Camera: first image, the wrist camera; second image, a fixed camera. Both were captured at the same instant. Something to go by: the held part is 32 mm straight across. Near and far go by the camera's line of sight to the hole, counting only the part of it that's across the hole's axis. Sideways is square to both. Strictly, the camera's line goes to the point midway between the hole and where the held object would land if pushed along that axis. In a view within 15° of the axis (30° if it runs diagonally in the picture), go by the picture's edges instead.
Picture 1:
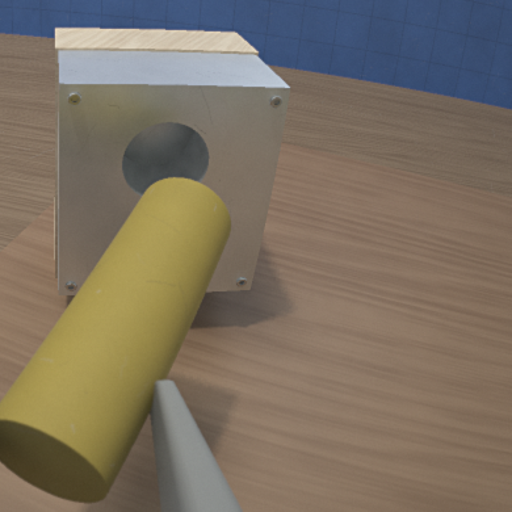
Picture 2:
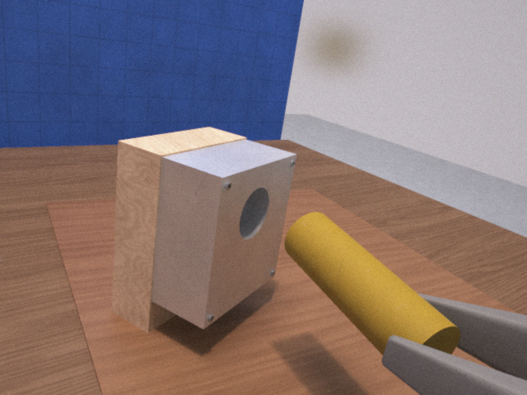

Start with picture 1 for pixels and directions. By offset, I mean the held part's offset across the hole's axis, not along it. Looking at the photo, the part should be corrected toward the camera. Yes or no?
Yes

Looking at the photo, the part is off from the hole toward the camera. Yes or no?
No

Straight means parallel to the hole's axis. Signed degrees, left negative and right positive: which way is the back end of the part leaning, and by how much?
-29°

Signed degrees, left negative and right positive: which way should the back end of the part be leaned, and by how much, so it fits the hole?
+29°

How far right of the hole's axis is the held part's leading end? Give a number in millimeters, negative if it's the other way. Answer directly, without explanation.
-0.6
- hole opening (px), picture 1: (166, 163)
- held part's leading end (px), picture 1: (184, 218)
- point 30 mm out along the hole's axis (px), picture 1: (181, 203)
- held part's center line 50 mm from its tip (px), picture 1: (127, 323)
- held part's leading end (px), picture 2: (307, 235)
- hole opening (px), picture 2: (254, 213)
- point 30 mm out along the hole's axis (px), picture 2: (296, 229)
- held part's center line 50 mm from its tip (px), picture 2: (362, 287)
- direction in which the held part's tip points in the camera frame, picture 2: [-0.48, -0.48, 0.74]
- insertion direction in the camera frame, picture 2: [-0.84, -0.30, 0.45]
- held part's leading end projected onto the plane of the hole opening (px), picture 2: (254, 215)
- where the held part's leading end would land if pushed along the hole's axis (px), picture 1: (165, 166)

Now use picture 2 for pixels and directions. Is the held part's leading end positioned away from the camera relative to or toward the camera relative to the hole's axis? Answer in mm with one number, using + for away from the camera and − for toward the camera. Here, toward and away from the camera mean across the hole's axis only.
0.6

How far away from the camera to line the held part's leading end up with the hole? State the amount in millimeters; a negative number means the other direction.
-0.6
